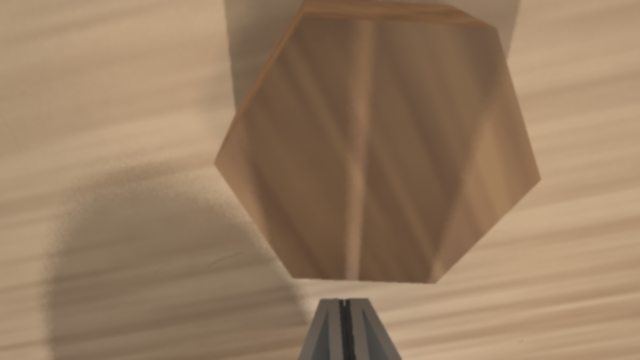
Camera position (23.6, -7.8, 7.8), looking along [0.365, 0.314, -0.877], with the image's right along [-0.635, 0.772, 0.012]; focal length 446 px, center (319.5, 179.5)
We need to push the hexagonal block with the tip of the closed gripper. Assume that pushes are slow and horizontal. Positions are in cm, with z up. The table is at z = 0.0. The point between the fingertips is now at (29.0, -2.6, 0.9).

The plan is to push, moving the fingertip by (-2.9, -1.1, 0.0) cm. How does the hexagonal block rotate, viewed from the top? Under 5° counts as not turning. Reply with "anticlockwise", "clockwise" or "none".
anticlockwise

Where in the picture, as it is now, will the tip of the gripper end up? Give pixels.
(401, 215)

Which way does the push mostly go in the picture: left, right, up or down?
up

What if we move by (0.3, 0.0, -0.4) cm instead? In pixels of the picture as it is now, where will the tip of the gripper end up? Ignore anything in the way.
(333, 322)

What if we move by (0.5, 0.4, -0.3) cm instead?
(341, 340)
